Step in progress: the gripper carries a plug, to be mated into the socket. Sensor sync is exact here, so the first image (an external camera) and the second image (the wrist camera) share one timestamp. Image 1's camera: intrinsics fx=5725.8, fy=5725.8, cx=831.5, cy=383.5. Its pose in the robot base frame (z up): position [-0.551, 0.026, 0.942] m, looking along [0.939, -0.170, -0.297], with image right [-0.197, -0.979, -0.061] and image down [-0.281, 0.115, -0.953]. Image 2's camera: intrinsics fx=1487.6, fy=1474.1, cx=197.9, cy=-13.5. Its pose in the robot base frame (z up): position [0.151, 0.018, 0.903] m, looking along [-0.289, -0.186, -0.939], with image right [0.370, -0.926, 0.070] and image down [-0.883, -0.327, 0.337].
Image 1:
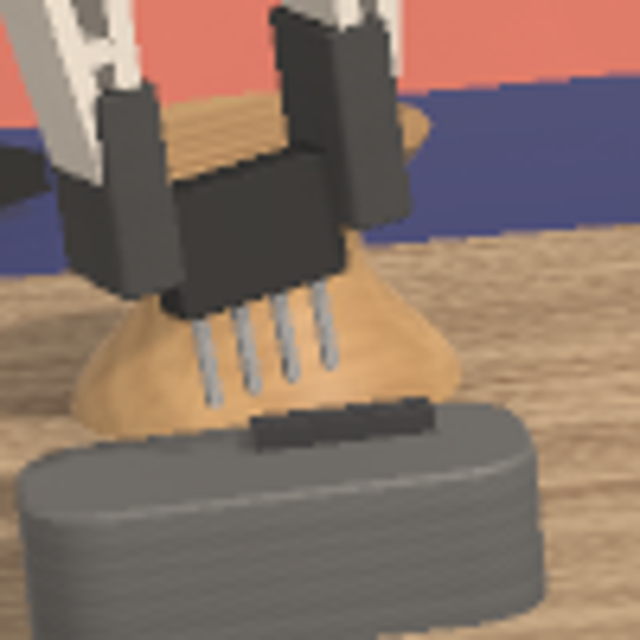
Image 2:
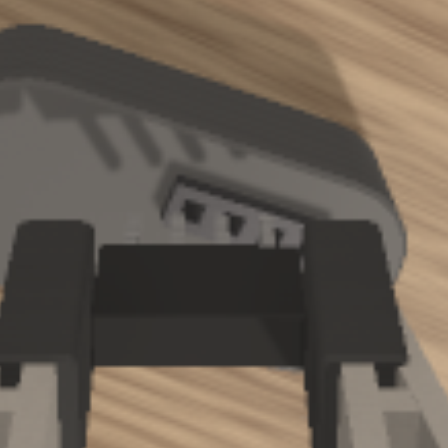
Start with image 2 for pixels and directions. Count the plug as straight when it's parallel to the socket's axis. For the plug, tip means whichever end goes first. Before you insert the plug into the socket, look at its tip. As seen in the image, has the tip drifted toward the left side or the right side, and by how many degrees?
The right side, 4 degrees
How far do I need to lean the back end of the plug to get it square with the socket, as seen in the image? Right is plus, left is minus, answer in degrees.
4°
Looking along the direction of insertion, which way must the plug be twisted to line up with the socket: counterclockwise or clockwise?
clockwise
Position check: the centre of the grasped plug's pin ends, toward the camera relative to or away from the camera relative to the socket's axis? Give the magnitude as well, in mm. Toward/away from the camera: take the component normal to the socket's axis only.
Toward, 4.7 mm
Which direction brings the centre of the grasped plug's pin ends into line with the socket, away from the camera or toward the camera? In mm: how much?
Away, 4.7 mm
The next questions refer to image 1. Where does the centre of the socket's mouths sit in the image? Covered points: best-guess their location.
(341, 412)
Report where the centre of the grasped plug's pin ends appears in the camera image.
(274, 386)
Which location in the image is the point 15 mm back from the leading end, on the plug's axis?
(251, 262)
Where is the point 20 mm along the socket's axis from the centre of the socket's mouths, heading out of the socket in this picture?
(326, 245)
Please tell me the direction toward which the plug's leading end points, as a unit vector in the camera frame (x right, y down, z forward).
[0.14, 0.94, 0.32]
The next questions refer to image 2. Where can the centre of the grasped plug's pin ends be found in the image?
(200, 220)
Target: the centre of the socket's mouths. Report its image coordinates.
(251, 231)
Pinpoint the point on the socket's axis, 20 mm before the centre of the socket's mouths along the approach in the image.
(270, 322)
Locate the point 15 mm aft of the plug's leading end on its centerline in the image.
(198, 285)
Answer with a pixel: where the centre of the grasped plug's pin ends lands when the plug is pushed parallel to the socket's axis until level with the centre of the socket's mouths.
(197, 205)
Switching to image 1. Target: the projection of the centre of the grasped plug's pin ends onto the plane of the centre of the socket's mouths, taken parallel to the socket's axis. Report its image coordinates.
(276, 417)
